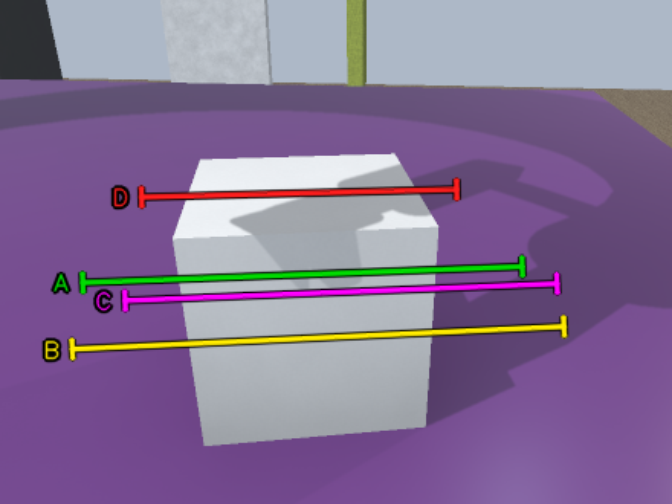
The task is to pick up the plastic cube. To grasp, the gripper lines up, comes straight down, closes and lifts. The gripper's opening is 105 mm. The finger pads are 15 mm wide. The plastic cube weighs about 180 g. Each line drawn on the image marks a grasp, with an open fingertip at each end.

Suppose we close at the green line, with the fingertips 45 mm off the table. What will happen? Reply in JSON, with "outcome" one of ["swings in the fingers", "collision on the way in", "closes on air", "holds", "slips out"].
{"outcome": "holds"}
